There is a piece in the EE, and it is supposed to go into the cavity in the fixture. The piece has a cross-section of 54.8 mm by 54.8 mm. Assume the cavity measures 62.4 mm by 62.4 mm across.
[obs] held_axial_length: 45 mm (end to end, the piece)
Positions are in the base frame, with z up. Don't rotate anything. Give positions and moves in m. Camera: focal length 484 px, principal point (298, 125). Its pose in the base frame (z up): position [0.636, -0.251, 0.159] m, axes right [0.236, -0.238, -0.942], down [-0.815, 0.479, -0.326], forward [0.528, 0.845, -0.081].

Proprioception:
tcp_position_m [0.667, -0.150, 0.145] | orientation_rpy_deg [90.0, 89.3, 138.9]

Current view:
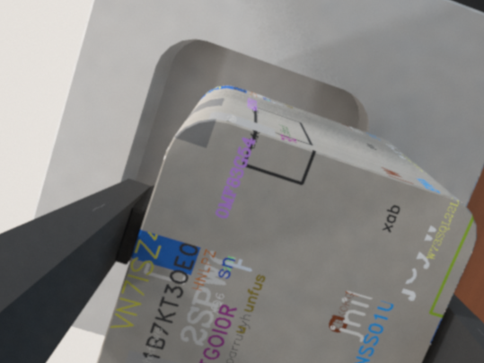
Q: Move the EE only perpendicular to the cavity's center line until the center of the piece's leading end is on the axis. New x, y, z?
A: [0.670, -0.152, 0.157]
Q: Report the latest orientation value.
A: [90.0, 89.3, 138.9]
